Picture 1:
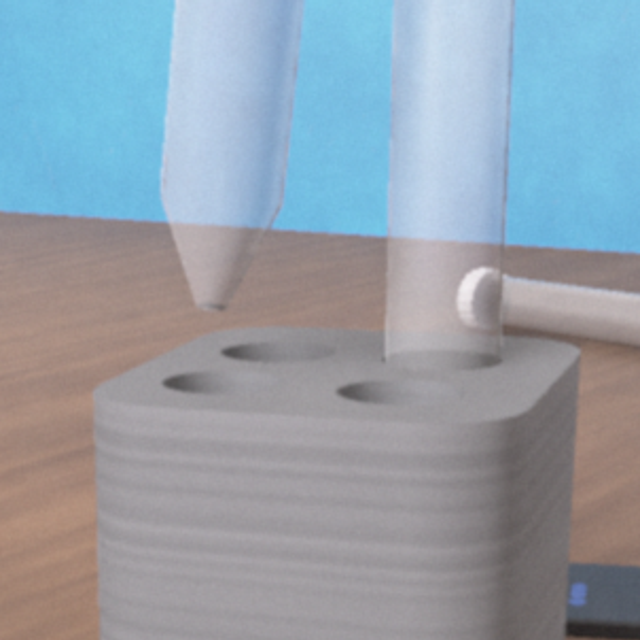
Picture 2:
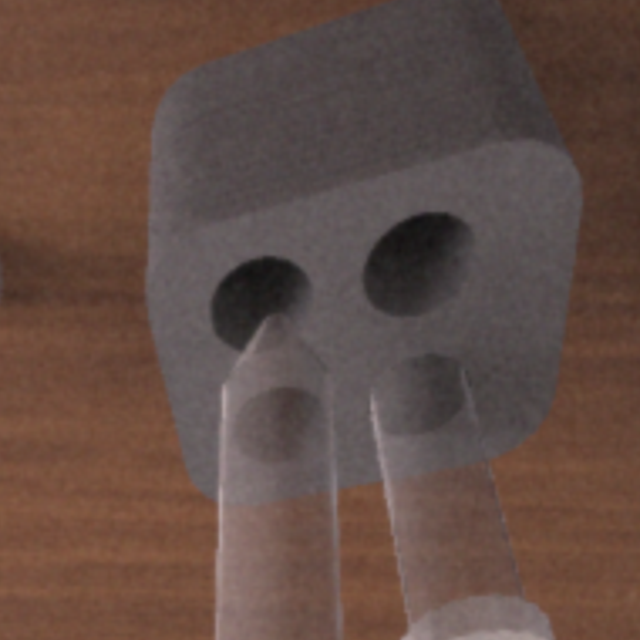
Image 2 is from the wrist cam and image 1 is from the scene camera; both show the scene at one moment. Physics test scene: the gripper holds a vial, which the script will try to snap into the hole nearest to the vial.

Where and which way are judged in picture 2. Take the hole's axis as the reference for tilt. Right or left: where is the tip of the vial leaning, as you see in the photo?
right
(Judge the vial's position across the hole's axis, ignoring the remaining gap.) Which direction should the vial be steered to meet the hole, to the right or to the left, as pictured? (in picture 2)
It should be steered to the left.
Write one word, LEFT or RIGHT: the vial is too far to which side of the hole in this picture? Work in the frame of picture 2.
RIGHT
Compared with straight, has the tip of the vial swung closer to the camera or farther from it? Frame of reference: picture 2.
closer
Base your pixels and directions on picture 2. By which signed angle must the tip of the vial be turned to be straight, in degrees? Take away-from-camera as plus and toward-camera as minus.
+7.5°
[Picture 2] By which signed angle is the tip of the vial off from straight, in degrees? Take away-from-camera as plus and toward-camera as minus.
-7.5°
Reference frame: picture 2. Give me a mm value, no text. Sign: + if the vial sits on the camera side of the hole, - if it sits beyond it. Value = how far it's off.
3
